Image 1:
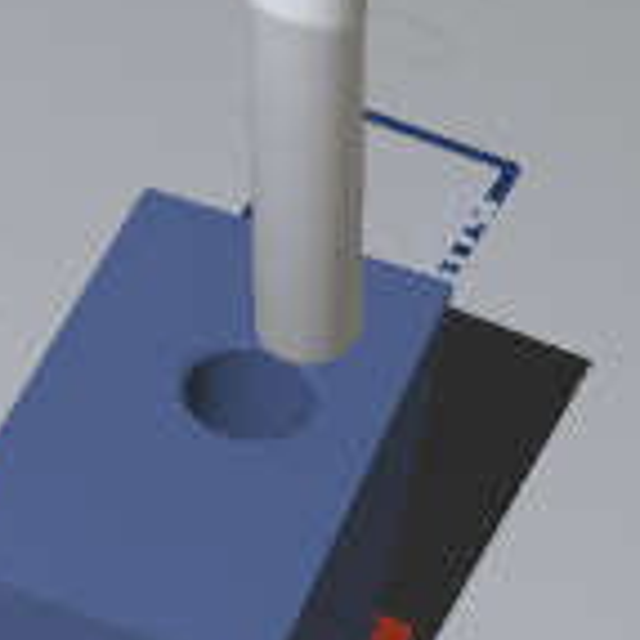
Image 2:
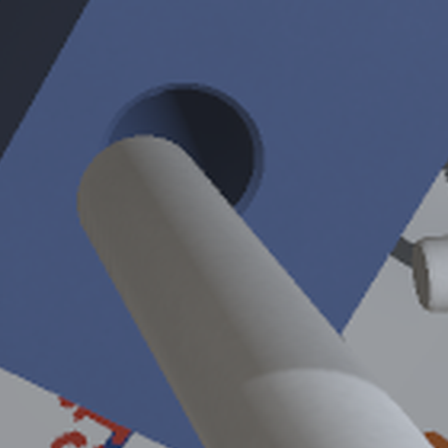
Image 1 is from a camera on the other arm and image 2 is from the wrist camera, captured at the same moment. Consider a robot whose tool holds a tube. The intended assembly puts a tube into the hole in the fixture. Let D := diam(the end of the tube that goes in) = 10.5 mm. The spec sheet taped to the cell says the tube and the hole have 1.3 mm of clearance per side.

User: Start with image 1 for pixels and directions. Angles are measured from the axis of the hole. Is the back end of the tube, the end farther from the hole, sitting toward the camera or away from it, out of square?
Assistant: Toward the camera
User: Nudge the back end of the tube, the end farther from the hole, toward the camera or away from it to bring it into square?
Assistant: Away from it
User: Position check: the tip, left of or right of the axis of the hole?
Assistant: Right
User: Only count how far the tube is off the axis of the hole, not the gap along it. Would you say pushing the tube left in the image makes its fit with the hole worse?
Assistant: No
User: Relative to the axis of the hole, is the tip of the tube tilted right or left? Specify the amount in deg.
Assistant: 7° right
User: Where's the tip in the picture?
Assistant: (308, 330)
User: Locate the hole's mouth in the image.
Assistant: (250, 389)
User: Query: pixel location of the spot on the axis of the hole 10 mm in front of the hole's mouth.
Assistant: (262, 318)
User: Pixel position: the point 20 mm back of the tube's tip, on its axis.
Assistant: (307, 181)
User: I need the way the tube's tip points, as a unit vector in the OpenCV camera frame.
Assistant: [0.11, 0.67, 0.74]
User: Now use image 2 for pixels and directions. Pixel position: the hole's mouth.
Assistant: (181, 162)
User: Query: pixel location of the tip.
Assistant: (137, 193)
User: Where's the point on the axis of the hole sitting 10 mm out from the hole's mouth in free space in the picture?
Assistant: (196, 204)
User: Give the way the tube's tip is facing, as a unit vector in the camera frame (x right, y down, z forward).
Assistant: [-0.18, -0.19, 0.97]
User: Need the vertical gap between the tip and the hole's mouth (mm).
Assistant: 8.7
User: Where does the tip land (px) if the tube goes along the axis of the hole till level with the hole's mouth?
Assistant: (127, 158)
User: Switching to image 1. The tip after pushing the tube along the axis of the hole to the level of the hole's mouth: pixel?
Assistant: (297, 391)
